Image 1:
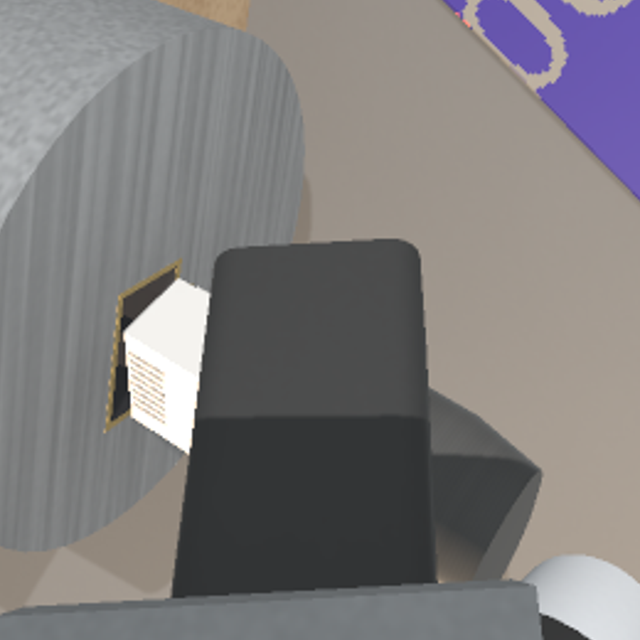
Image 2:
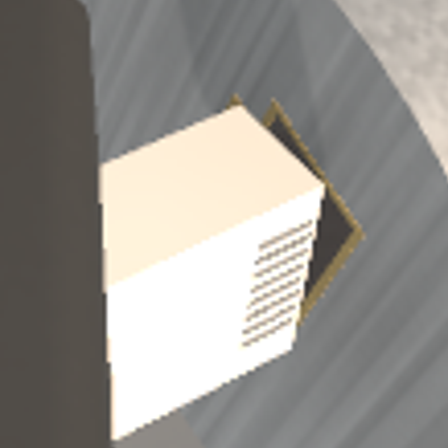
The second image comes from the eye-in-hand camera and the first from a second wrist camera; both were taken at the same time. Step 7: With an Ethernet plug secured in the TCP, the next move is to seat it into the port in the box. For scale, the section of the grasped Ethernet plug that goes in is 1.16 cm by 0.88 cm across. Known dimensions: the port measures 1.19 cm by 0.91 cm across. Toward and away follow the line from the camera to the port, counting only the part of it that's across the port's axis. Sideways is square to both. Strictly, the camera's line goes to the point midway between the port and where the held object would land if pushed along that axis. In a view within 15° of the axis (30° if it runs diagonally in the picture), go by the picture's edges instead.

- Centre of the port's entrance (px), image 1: [143, 344]
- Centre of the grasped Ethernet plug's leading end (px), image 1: [153, 347]
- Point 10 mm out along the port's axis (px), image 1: [243, 392]
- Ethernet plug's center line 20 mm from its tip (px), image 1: [355, 472]
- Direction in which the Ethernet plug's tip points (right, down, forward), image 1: [-0.85, -0.41, 0.34]
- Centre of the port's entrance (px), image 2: [284, 219]
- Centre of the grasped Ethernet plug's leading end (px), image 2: [269, 225]
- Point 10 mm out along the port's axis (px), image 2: [121, 303]
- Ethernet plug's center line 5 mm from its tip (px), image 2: [192, 262]
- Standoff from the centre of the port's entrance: 0.9 mm
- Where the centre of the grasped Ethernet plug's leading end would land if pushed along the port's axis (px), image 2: [283, 218]
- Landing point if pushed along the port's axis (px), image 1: [144, 343]

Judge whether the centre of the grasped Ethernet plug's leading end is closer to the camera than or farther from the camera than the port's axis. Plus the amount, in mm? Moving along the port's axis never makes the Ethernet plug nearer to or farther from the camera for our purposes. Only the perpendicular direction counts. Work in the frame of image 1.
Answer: 0.0 mm

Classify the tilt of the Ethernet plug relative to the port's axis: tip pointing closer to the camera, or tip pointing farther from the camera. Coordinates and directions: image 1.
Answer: Closer

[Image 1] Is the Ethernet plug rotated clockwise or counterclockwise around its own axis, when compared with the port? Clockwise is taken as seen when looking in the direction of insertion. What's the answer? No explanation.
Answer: Counterclockwise

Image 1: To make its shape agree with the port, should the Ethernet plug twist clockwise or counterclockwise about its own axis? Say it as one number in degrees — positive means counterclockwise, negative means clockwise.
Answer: -21

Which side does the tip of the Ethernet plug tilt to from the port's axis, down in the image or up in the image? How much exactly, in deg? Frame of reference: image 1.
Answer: 5 deg up

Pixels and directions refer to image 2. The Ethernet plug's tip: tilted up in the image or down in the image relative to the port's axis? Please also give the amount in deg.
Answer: 2 deg down

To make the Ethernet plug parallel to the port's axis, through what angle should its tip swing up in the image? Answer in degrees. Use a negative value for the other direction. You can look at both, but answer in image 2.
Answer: 2
